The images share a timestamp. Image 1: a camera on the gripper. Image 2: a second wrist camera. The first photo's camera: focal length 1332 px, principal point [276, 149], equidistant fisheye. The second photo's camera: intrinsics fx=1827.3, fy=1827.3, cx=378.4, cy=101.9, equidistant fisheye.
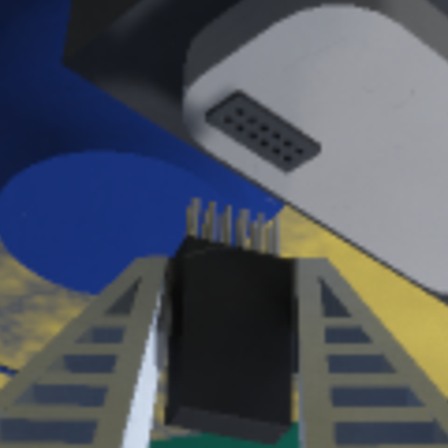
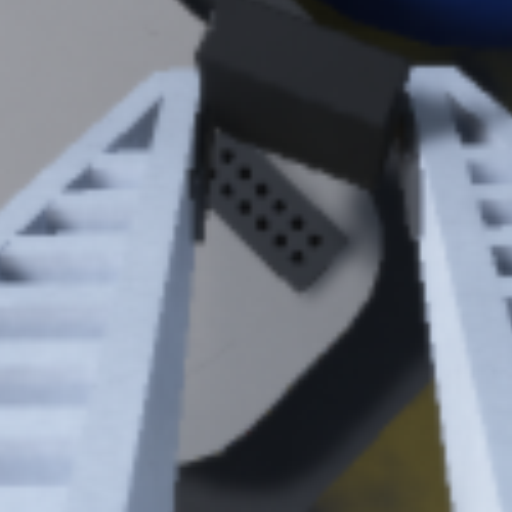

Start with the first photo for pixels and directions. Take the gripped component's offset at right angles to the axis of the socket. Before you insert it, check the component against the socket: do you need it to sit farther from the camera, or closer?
Closer
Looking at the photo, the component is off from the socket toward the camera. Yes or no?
No
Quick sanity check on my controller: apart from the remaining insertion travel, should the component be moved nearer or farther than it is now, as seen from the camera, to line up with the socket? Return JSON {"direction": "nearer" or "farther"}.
{"direction": "nearer"}
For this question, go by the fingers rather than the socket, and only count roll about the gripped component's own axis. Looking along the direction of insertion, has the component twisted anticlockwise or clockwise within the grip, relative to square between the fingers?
clockwise
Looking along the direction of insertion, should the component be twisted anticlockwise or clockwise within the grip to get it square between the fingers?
anticlockwise
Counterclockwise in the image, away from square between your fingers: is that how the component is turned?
No
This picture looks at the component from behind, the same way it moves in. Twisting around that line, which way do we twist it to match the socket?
Clockwise.
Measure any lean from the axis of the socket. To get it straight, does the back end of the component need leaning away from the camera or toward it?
Toward the camera
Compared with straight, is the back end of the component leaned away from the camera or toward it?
Away from the camera
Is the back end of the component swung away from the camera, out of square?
Yes
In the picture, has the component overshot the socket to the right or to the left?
It has overshot to the left.
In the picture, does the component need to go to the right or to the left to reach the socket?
It needs to go to the right.
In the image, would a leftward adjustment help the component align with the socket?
No
